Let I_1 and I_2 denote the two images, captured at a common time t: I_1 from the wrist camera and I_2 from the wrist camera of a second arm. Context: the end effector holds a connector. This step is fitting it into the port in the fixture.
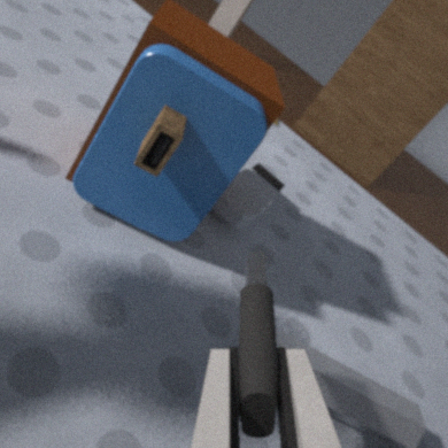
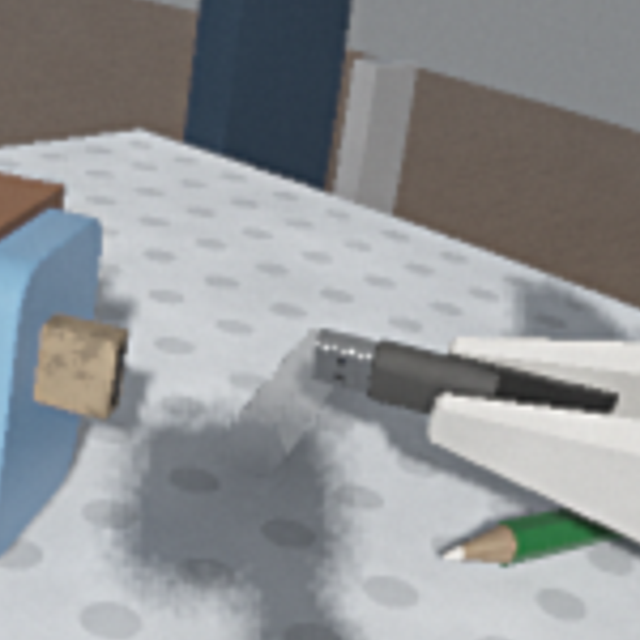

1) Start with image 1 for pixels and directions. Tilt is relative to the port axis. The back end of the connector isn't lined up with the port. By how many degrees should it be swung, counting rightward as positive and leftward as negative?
+2°

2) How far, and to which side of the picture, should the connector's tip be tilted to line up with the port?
2° to the left

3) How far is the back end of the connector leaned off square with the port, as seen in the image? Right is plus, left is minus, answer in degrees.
-2°

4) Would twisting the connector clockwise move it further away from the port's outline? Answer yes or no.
No

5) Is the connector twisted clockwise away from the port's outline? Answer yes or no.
No

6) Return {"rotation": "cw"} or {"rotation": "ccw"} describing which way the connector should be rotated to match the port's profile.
{"rotation": "cw"}

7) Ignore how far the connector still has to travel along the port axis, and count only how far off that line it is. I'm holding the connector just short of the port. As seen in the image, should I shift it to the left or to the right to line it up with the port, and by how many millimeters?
To the left, 28 mm

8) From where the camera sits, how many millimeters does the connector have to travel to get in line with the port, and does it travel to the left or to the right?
28 mm, to the left

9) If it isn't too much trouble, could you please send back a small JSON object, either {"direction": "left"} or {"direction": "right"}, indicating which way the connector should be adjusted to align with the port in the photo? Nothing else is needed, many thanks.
{"direction": "left"}

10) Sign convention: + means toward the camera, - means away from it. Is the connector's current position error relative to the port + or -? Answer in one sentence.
The error is -.
